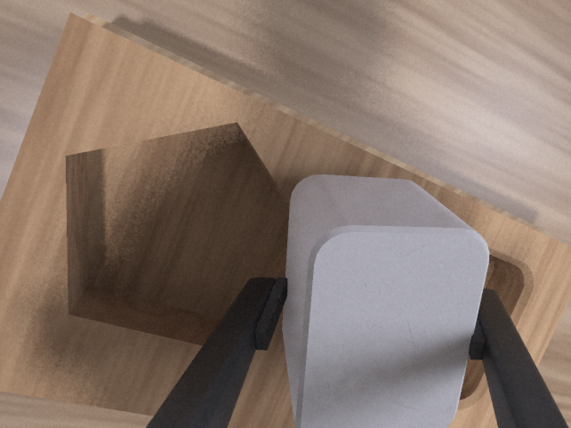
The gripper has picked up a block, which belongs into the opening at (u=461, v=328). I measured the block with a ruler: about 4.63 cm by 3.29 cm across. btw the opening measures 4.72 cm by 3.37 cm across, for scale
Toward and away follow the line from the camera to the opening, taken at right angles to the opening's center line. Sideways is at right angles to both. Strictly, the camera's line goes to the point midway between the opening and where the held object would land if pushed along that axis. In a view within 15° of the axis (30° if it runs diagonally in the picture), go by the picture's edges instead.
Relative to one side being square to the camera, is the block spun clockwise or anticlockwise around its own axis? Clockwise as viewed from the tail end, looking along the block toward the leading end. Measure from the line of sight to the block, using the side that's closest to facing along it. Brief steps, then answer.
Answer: Across its leading end, its midline runs from (289, 266) to (411, 266)
Square to the camera, that would run from (295, 294) to (408, 238)
So it's rolled about 29° clockwise
Final answer: Clockwise
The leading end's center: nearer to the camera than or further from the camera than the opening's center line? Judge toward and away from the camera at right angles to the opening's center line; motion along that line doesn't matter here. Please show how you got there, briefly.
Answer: Leading end at (352, 266), opening at (461, 328)
Gap along the axis ≈ 6.3 mm
Pushed straight in, it lands at (345, 259)
Its miss has a component of 132.0 px nearer to the camera
Scale that way ≈ 3.05 px/mm
Offset = 132.0 / 3.05 = 43.3 mm
Final answer: Nearer
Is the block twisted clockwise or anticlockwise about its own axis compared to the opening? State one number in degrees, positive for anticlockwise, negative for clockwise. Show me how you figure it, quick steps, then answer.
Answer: Across its leading end, its midline runs from (289, 266) to (411, 266)
Matched to the opening, that would run from (294, 245) to (404, 284)
So it's rolled about 20° anticlockwise
Final answer: +20
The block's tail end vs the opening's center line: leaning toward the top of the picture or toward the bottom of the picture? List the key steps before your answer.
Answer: Leading end at (352, 266)
30 mm back along its center line: (385, 332)
If it were straight, that would be at (396, 313)
The difference has a component of 21.7 px toward the bottom of the picture
At about 5.27 px/mm, that's 21.7 / 5.27 = 4.1 mm
Its tail end leans asin(4.1 / 30) = 8° that way, so its leading end points toward the top of the picture
Final answer: Down
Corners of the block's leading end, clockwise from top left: (295, 175), (424, 183), (399, 340), (284, 346)
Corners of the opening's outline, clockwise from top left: (449, 238), (535, 274), (472, 407), (382, 386)
